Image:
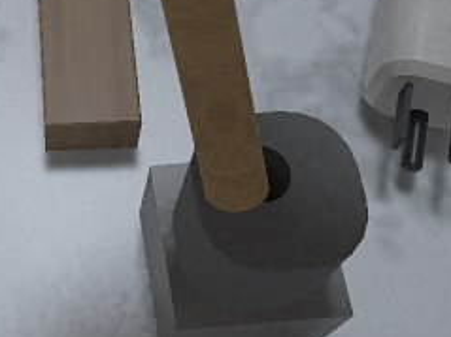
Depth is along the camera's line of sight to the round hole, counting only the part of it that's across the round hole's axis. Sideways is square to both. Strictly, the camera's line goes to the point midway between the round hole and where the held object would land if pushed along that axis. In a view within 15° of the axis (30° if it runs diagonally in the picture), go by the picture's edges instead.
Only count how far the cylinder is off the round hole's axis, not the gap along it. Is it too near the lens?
Yes
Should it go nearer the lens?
No
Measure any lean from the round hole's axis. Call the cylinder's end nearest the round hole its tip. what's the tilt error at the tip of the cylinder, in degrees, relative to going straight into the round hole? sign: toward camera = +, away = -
+19°
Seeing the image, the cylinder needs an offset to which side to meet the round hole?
The right
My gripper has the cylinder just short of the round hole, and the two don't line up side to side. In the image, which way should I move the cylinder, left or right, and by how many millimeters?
Right, 2 mm
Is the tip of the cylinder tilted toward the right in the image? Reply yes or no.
yes
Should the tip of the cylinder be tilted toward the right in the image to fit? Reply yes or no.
no
